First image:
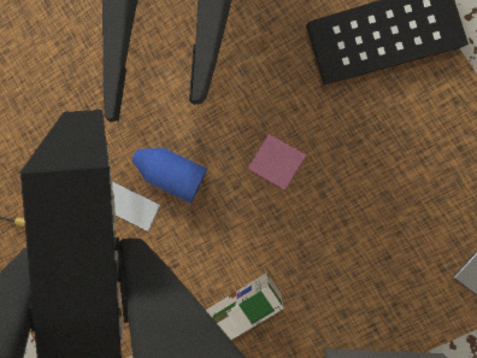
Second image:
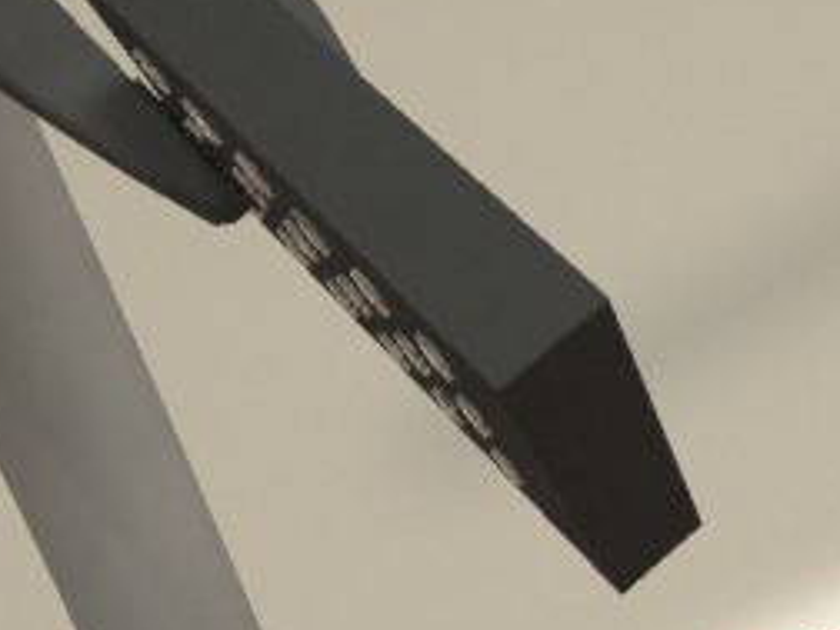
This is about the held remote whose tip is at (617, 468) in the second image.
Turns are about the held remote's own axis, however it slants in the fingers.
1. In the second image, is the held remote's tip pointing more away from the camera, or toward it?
Toward
